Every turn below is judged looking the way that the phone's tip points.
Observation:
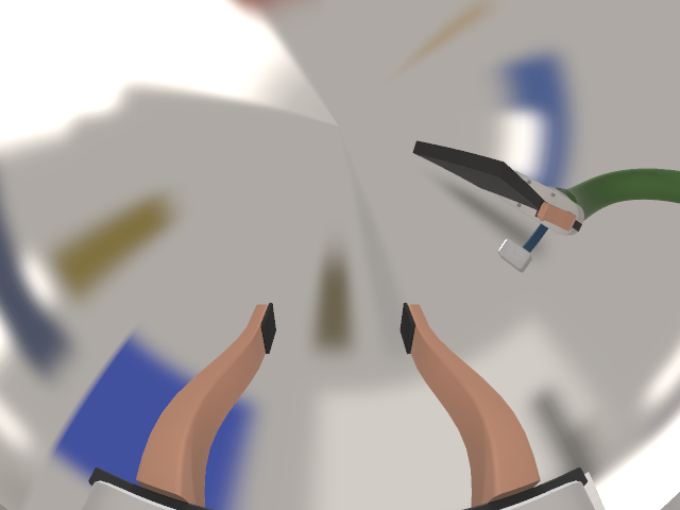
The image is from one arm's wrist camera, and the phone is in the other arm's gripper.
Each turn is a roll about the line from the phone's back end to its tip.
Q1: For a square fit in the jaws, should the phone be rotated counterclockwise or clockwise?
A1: counterclockwise
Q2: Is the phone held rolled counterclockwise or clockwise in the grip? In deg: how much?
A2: clockwise, 8°
